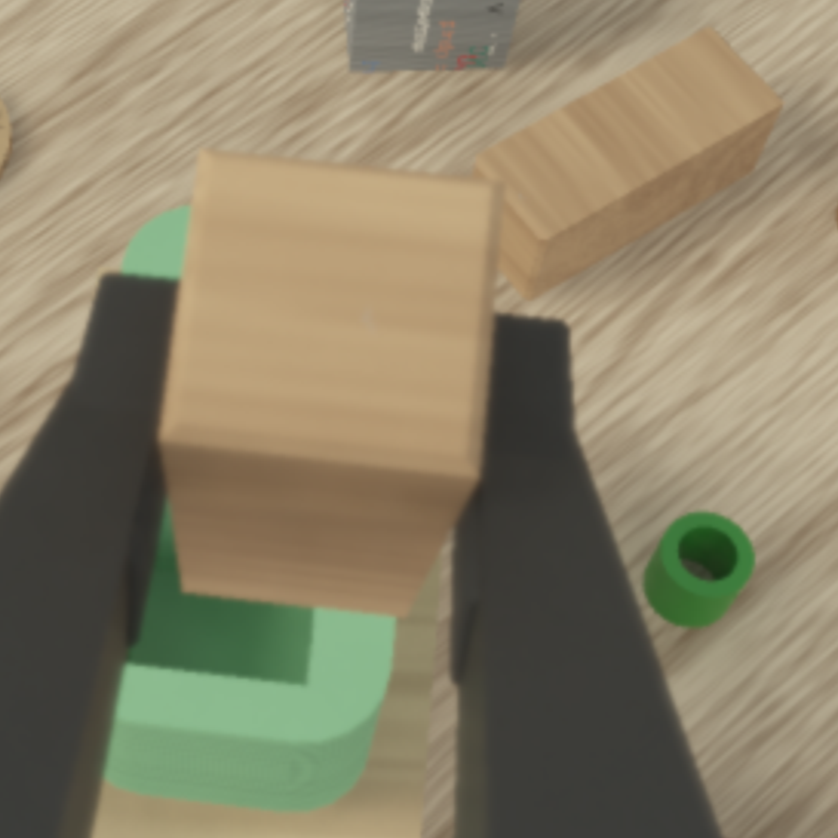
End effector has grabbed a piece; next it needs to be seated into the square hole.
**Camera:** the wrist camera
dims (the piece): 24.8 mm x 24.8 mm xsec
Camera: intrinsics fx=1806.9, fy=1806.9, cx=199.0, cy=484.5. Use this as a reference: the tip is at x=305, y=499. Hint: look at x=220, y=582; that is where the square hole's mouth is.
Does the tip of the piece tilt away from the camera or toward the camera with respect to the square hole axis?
Away
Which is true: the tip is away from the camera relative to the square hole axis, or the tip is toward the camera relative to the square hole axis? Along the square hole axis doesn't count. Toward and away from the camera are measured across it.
Toward
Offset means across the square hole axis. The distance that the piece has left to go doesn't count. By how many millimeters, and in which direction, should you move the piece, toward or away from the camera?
5.7 mm away from the camera
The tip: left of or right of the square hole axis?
Right
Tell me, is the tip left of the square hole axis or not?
No
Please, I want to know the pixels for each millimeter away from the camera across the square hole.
6.9
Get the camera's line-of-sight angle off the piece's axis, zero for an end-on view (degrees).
13.9
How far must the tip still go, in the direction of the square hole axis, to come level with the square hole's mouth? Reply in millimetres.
39.7 mm
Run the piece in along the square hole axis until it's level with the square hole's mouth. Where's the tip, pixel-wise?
x=291, y=626
